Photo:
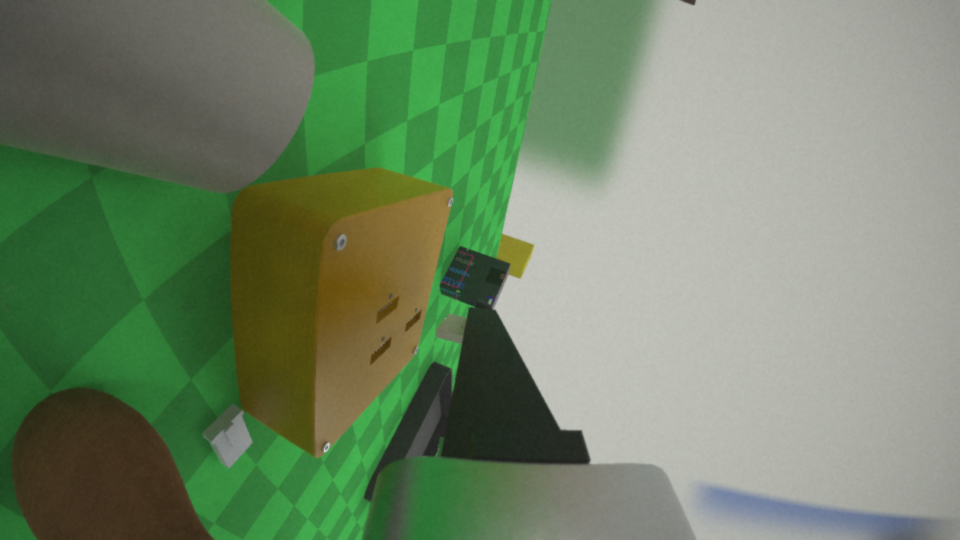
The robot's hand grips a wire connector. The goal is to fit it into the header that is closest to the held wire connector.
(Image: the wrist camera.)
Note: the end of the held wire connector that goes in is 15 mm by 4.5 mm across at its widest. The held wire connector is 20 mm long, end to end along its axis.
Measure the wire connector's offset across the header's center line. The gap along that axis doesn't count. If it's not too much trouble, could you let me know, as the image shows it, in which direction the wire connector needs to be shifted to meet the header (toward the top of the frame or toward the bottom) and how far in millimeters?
Toward the bottom of the frame, 3 mm
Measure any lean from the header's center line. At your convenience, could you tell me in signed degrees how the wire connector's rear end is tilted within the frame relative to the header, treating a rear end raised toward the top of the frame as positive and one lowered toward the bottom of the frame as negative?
+7°
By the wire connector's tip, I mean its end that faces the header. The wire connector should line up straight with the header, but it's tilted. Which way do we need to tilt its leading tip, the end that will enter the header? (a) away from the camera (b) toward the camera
b
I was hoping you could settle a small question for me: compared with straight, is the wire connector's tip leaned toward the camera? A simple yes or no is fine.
No
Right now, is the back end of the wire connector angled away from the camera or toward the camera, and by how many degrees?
Toward the camera, 5 degrees
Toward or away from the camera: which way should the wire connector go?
Toward the camera
